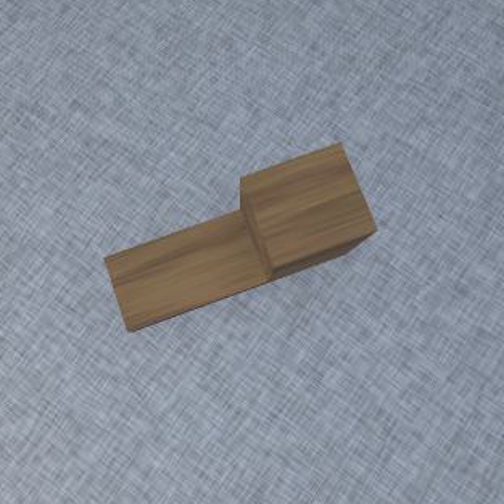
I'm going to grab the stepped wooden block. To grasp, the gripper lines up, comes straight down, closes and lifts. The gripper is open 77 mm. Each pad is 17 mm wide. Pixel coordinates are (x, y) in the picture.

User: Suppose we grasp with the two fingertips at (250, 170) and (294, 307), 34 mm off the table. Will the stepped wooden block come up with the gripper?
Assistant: Yes.
